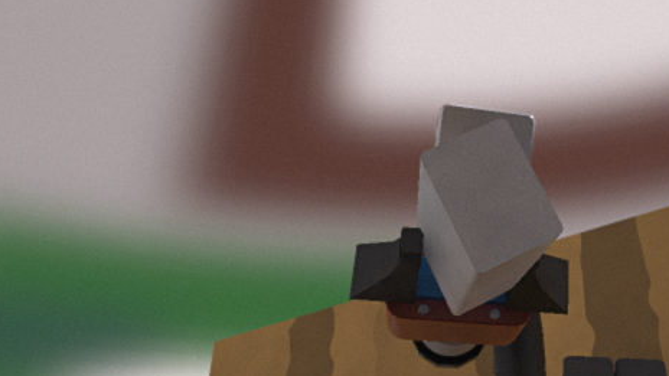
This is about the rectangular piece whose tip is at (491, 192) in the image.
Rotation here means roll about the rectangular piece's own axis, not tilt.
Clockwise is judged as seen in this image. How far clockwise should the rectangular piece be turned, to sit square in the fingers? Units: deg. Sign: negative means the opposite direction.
31

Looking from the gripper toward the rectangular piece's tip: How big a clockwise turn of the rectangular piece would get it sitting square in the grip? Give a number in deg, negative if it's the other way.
-31

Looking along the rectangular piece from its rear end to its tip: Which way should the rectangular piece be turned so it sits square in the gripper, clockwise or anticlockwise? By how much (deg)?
Anticlockwise, 31°

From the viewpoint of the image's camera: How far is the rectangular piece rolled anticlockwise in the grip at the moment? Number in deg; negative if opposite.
31
